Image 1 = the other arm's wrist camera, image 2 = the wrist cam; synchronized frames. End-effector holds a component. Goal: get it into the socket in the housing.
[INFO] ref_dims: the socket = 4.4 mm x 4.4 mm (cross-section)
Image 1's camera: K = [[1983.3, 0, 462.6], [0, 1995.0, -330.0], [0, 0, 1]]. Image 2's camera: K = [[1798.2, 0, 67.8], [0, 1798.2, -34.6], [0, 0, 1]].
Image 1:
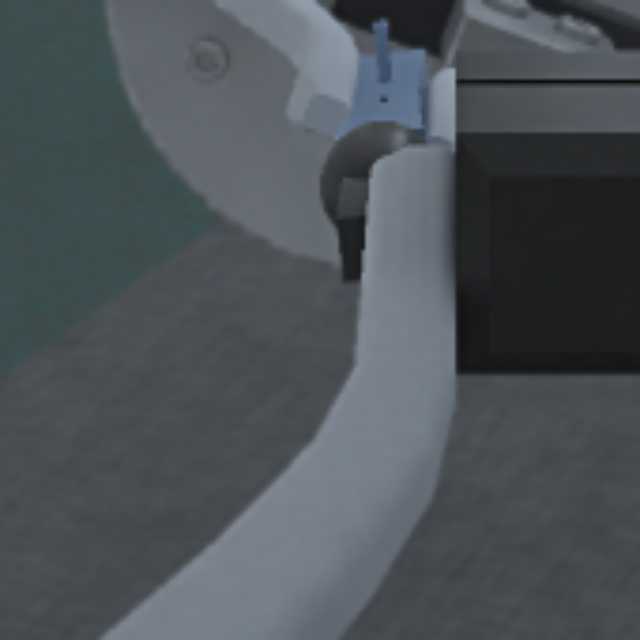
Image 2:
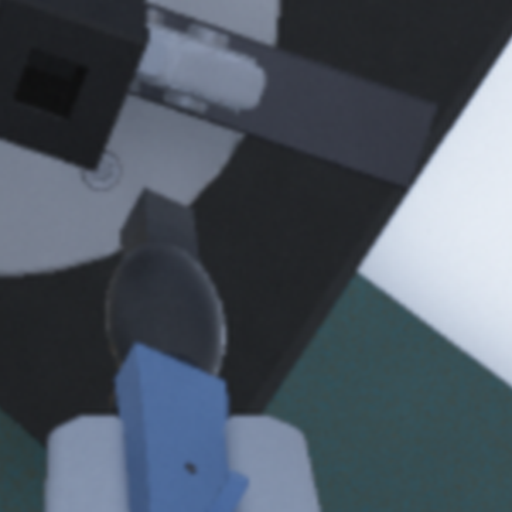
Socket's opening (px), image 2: [50, 84]
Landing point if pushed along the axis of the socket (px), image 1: [370, 257]
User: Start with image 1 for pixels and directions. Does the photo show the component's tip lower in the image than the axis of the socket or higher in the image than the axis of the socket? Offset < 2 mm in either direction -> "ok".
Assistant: Lower
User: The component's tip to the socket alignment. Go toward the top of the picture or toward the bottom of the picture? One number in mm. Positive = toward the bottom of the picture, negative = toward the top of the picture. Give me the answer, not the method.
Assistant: -6.5
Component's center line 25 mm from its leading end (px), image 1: [382, 146]
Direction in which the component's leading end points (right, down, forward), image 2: [0.01, -0.31, 0.95]
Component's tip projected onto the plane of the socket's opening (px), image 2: [155, 205]
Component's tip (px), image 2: [155, 218]
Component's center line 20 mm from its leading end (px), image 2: [168, 355]
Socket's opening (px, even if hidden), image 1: [553, 147]
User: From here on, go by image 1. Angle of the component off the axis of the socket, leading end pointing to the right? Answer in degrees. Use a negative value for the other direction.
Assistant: 1
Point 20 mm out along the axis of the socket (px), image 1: [540, 81]
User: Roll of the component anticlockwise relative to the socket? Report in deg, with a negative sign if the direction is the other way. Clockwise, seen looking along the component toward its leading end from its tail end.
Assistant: -6
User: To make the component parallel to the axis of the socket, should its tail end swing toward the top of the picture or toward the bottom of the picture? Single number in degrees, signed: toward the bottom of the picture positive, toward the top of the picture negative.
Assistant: 1
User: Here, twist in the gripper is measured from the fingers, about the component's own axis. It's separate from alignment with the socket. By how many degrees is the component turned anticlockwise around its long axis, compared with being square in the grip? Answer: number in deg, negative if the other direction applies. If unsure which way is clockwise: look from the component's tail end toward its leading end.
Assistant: -26
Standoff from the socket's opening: 2.2 mm
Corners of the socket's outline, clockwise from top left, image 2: [32, 49], [88, 68], [68, 120], [12, 100]
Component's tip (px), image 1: [372, 247]
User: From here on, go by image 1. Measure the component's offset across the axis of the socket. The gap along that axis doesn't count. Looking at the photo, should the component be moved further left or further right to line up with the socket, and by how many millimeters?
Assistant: Further right, 10.8 mm
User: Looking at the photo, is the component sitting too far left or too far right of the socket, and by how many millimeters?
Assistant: Too far left, 10.8 mm
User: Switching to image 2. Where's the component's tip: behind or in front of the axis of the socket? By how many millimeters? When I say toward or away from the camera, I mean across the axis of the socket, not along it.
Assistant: 9.7 mm behind
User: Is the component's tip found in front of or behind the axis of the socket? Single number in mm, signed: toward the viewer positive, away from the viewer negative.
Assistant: -9.7
